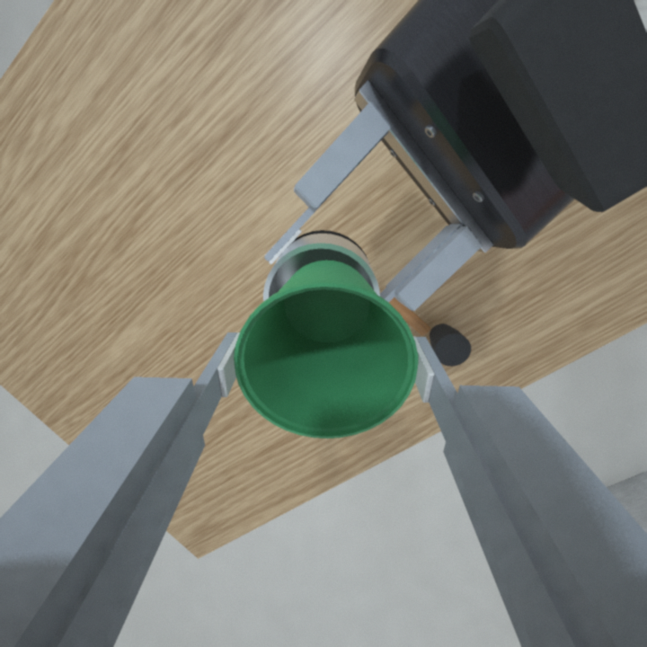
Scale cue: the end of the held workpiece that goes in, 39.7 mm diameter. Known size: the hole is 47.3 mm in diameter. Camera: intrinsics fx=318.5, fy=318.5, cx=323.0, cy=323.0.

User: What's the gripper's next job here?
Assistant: It's lined up and straight, so guide it straight in.
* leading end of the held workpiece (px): x=327, y=304
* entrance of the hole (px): x=321, y=301
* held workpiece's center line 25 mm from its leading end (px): x=326, y=329
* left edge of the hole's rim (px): x=268, y=299
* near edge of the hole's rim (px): x=323, y=248
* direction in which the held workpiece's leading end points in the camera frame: [0.02, -0.43, 0.90]
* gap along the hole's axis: 0.2 mm
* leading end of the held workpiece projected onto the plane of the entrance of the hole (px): x=327, y=304
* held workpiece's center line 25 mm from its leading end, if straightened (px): x=326, y=329
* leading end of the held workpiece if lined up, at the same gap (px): x=321, y=302
